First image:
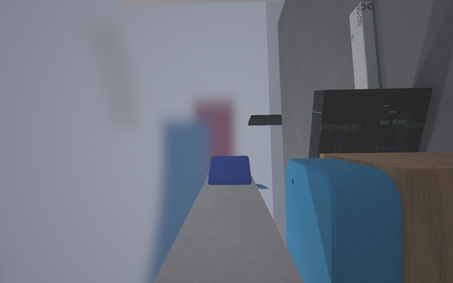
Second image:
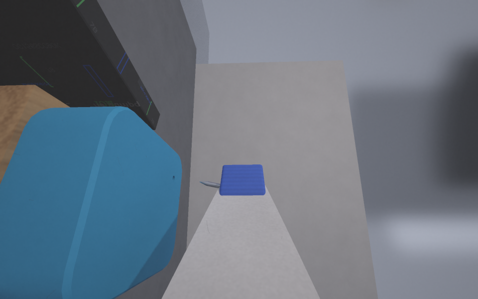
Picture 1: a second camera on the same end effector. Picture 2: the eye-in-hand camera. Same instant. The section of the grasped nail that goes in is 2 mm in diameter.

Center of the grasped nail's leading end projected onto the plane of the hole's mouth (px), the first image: x=294, y=188
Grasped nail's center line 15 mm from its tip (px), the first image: x=236, y=182
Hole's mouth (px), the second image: x=173, y=178
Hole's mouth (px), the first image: x=292, y=181
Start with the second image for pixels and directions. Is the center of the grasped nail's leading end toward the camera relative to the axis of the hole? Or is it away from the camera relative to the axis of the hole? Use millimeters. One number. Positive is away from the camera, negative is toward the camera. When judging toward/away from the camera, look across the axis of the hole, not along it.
-3
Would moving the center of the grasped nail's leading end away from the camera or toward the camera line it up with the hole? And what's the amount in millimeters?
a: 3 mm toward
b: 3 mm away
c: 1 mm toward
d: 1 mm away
b
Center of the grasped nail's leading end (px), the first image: x=268, y=188
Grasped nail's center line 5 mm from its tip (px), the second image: x=211, y=184
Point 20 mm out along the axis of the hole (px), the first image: x=249, y=182
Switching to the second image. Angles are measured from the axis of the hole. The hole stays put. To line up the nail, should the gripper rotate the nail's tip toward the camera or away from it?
Rotate the tip 12° away from the camera.
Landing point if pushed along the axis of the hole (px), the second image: x=171, y=181
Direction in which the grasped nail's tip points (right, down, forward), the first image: [0.96, 0.23, 0.16]
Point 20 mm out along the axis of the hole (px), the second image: x=221, y=178
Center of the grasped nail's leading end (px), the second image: x=199, y=181
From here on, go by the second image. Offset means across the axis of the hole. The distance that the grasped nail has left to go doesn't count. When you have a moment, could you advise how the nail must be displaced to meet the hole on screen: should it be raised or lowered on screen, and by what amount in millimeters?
Raised, 1 mm
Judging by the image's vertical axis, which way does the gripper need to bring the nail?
Up
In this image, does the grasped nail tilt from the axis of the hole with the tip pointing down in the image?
No
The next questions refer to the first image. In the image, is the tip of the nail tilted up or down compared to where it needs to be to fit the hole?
down
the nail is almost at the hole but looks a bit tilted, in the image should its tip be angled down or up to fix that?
its tip should be angled up.
